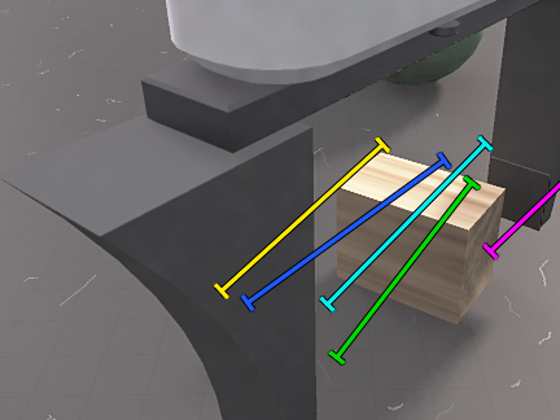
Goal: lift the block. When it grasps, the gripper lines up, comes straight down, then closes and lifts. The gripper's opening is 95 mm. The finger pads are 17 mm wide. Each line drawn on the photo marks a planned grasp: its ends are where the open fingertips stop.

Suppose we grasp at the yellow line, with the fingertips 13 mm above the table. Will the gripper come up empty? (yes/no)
yes
